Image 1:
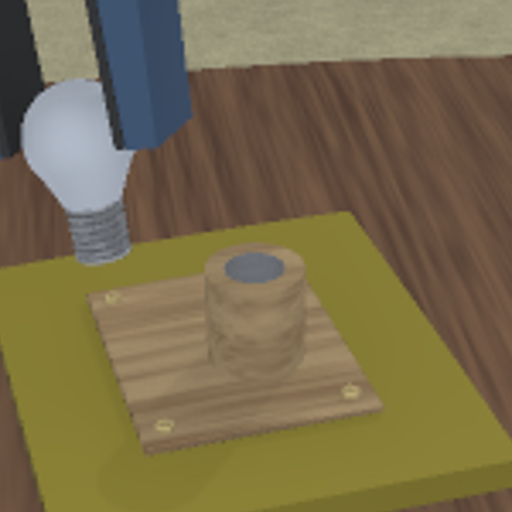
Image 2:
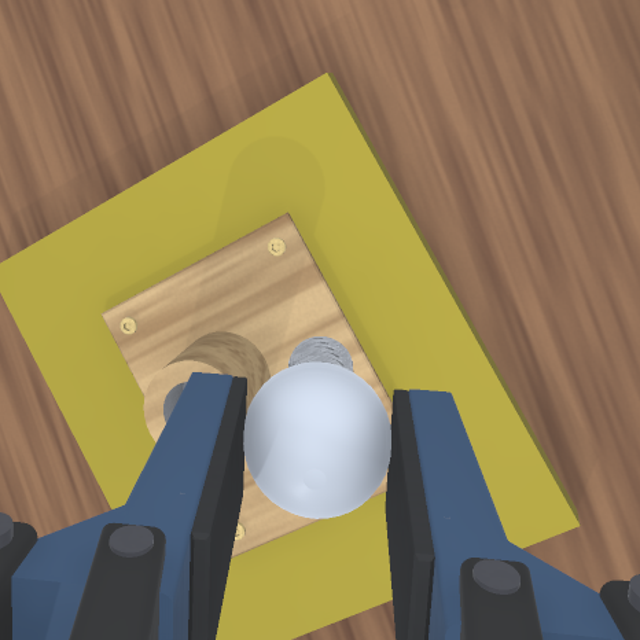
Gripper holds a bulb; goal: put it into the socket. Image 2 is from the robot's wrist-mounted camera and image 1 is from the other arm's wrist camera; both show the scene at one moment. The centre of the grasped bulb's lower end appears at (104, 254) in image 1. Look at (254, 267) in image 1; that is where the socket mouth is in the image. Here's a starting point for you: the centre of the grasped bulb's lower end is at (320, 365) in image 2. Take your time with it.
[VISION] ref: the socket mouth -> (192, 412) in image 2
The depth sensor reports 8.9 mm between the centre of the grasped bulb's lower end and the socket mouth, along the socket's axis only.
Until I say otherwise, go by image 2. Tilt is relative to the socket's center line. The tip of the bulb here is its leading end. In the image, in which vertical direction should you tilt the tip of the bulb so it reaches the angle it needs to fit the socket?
Down
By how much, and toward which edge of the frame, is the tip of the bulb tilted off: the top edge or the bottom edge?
7° toward the top edge
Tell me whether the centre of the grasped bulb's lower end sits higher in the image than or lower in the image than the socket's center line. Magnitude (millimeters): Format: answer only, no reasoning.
14.8 mm higher
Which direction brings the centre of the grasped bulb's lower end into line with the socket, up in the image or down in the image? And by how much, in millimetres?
14.8 mm down
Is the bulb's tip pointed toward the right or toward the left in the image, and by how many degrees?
Toward the left, 9°
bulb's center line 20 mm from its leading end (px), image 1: (85, 163)
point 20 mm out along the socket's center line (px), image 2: (156, 452)
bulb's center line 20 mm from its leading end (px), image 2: (318, 419)
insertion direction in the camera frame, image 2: [0.26, -0.06, 0.96]
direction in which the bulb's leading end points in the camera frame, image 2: [0.10, -0.19, 0.98]
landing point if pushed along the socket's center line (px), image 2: (329, 351)
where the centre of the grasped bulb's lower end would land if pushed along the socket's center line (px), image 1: (107, 290)
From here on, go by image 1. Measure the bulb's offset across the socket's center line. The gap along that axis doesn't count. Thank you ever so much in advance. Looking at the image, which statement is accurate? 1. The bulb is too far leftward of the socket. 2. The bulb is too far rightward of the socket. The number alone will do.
1
